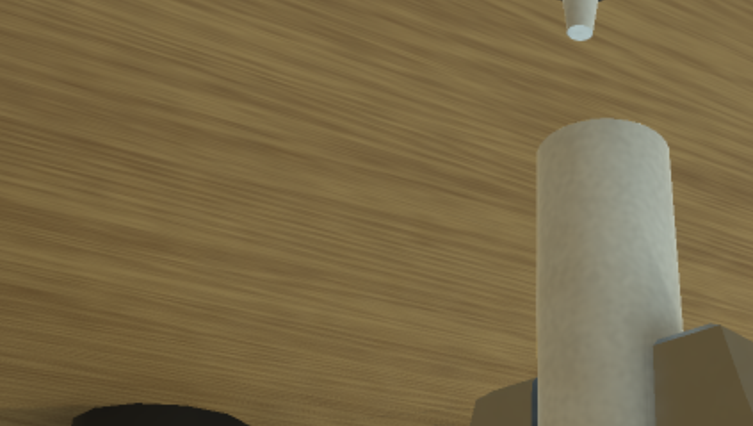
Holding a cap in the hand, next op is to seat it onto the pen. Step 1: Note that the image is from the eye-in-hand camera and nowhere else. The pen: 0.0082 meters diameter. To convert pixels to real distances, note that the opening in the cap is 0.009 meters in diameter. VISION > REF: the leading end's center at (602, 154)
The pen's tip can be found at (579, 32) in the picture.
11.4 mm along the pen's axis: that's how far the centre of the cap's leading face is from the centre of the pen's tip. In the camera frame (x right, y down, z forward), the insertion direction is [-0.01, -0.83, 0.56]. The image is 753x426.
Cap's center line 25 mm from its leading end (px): (613, 412)
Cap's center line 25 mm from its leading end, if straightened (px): (602, 414)
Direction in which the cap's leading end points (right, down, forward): [-0.05, -0.82, 0.56]
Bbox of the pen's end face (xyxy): [567, 24, 592, 40]
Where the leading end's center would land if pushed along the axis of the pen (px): (603, 55)
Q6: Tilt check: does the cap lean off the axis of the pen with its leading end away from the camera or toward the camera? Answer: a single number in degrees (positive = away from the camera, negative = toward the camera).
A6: 1
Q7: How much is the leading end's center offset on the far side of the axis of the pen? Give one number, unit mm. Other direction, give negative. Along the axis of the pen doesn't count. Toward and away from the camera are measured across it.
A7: 3.6
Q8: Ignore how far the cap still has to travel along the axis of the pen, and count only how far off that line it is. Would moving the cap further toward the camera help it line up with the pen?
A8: Yes
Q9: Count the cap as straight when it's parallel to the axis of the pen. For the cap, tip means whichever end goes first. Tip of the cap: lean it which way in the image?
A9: Right
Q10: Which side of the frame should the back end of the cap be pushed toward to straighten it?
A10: Left
